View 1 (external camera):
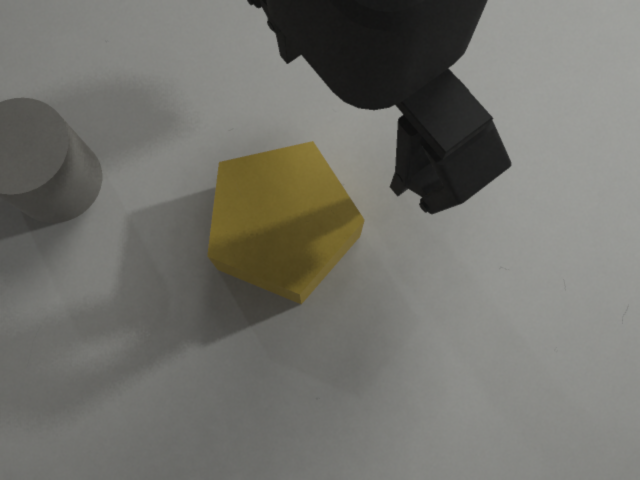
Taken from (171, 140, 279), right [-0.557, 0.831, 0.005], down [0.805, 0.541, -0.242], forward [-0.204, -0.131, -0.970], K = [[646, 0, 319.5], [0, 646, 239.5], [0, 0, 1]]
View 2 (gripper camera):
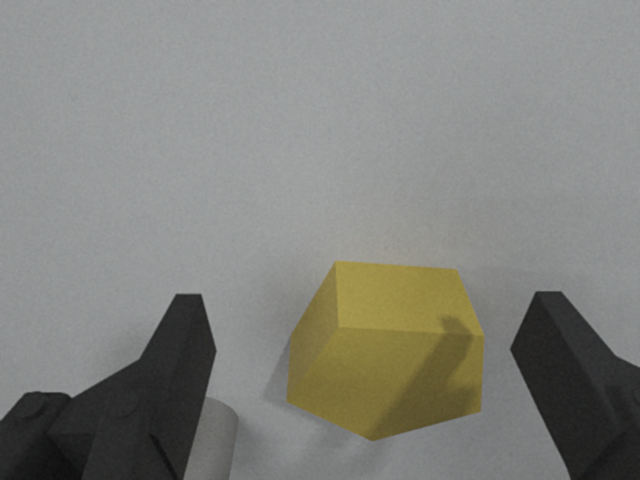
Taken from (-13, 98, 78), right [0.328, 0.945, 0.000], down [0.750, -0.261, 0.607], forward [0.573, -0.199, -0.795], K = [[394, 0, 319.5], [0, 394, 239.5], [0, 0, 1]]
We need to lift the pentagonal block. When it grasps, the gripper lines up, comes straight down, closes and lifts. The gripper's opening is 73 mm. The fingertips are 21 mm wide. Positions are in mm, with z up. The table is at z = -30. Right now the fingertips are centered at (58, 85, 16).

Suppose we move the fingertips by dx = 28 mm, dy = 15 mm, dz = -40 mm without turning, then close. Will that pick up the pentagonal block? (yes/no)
yes

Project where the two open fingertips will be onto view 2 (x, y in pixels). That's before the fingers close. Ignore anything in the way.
(311, 276) and (521, 275)

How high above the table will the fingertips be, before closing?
6 mm
